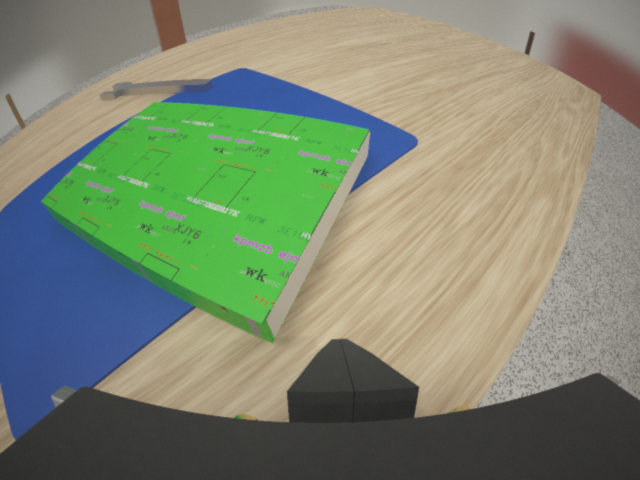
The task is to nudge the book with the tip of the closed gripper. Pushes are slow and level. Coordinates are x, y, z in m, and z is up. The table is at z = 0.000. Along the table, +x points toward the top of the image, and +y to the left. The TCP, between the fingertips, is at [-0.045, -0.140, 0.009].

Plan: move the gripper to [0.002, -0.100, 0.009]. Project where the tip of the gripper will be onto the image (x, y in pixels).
[245, 245]

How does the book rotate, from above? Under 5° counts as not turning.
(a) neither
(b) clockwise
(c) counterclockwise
a
